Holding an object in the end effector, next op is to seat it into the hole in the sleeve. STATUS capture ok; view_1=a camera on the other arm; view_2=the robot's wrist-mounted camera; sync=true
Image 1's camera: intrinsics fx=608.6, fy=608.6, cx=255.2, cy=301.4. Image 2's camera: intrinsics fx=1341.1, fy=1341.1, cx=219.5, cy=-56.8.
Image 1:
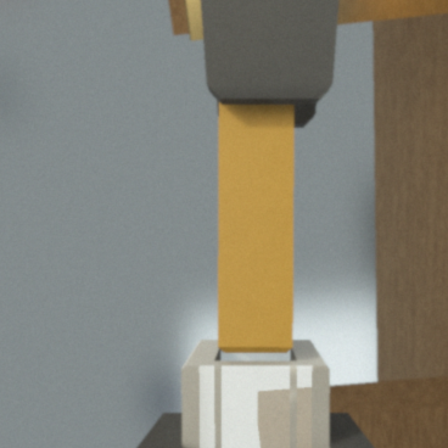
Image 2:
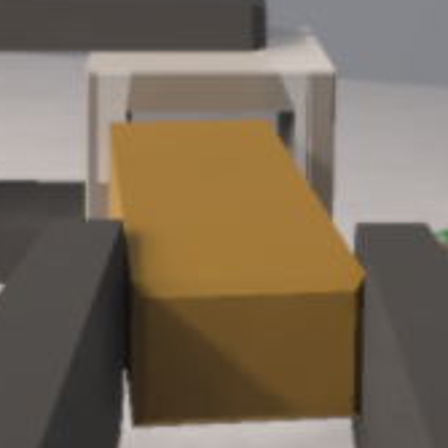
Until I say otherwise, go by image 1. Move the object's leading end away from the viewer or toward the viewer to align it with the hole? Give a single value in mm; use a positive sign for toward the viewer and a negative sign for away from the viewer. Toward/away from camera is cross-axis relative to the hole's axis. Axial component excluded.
-3
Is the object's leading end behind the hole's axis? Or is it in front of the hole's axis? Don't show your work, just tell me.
In front
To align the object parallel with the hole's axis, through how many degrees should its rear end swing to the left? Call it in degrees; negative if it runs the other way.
0.3
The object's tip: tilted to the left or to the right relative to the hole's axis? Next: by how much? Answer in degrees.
0.3° left
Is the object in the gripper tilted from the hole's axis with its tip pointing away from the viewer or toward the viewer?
Toward
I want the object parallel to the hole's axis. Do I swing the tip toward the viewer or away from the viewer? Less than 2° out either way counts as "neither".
Away
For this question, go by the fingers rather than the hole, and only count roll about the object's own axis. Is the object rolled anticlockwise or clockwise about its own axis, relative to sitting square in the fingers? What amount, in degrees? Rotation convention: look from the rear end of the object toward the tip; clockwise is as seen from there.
0.0°
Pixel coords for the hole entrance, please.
[255, 351]
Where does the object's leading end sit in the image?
[255, 348]
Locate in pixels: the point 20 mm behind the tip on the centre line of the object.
[255, 227]
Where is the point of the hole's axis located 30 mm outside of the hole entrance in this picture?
[255, 170]
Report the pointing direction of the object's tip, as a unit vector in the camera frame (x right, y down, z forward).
[0.00, 1.00, 0.00]
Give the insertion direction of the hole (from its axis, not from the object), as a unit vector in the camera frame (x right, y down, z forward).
[0.00, 1.00, 0.08]
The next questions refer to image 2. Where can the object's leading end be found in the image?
[187, 168]
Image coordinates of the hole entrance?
[210, 167]
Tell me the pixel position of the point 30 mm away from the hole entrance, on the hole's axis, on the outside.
[221, 257]
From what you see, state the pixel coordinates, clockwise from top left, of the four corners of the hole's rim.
[125, 111], [295, 111], [293, 222], [125, 222]
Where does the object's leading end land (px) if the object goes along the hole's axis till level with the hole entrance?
[187, 166]
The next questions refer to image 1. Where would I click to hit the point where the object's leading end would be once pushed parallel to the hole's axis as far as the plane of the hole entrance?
[255, 353]
